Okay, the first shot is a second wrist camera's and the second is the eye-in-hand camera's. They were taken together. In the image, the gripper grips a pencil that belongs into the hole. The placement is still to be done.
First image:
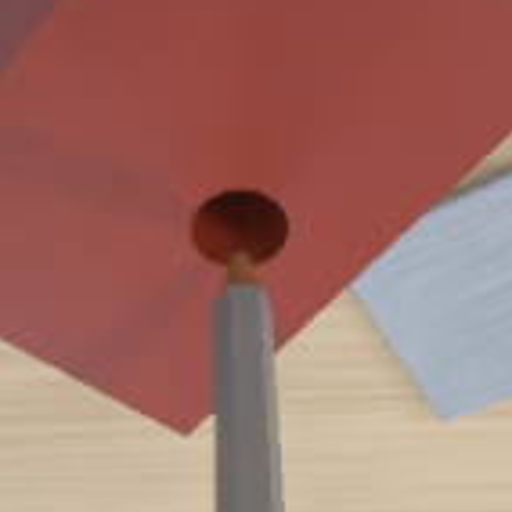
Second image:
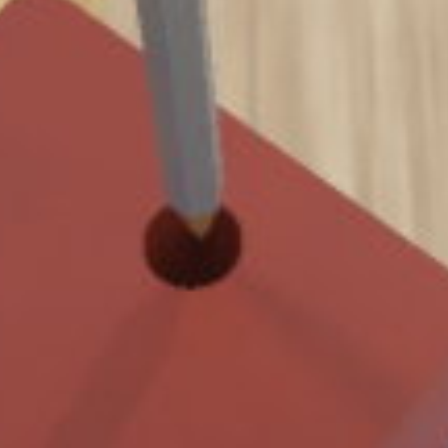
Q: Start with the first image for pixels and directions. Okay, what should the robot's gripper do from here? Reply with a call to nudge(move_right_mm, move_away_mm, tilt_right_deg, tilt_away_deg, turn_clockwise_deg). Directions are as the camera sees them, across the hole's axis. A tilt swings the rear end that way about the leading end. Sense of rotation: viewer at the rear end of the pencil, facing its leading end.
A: nudge(0.1, -1.1, 0, 0, 0)

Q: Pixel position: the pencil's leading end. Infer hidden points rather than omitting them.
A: (239, 244)

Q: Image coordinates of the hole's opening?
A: (239, 229)

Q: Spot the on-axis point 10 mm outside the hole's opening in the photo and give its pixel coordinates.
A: (241, 280)

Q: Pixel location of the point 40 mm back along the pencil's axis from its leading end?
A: (248, 482)

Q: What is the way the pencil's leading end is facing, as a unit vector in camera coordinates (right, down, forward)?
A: [-0.01, -0.64, 0.77]

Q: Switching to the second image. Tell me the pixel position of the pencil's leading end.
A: (200, 237)

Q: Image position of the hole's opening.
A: (192, 242)

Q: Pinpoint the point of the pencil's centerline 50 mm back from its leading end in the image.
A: (172, 7)

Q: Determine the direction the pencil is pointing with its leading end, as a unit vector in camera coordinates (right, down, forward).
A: [-0.01, 0.59, 0.81]

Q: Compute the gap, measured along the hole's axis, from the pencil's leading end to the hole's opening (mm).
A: 1.6 mm

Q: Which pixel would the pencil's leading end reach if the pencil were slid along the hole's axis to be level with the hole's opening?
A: (201, 243)

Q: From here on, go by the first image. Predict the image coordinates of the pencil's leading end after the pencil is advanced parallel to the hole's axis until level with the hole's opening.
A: (238, 236)
